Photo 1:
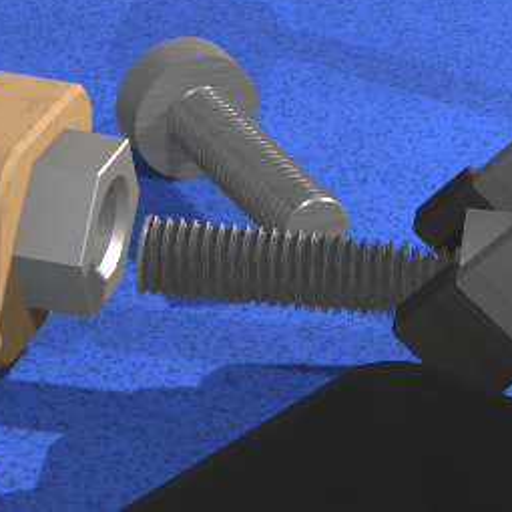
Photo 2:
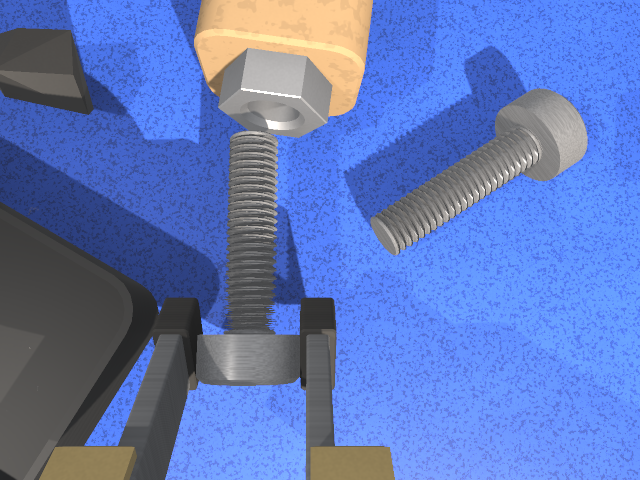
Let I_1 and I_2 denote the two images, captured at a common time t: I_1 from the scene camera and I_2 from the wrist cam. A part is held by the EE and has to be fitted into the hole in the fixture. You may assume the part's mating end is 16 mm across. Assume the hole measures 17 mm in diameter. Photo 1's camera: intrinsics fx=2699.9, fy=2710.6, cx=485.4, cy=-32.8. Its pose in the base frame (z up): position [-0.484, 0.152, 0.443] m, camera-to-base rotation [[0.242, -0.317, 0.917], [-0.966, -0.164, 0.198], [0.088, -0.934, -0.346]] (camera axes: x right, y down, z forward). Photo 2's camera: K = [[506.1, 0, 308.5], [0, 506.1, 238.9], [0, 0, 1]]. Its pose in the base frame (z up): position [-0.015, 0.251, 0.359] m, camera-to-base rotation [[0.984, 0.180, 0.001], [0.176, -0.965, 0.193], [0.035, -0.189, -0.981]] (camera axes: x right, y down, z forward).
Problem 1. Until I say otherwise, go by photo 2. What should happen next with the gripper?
Tilt the part's back end 8° left, pivoting on its tip. Move the part 4.6 mm right and 2.4 mm to the near side. Then guide it straight in.
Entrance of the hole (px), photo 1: (111, 228)
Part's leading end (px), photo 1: (142, 254)
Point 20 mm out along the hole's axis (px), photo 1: (209, 245)
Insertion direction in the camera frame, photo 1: [-0.98, -0.15, 0.16]
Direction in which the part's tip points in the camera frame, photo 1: [-0.99, -0.10, 0.04]
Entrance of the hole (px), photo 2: (272, 116)
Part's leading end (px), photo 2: (254, 139)
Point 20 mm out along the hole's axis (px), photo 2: (263, 175)
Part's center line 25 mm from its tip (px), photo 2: (252, 214)
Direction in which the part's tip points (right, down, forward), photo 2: [0.00, -0.98, 0.20]
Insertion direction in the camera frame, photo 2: [0.13, -0.97, 0.19]
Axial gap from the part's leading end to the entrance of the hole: 8.0 mm
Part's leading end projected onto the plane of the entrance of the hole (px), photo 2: (257, 116)
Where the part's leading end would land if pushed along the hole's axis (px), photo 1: (102, 247)
